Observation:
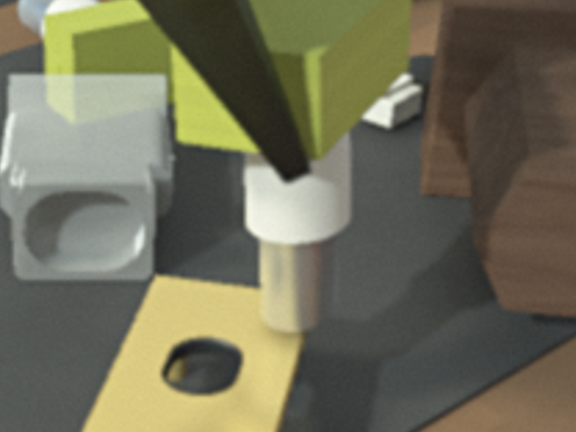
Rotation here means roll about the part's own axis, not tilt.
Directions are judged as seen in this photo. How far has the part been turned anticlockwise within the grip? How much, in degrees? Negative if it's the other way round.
-25
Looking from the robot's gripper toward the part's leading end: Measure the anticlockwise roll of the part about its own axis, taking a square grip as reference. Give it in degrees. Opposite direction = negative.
-25
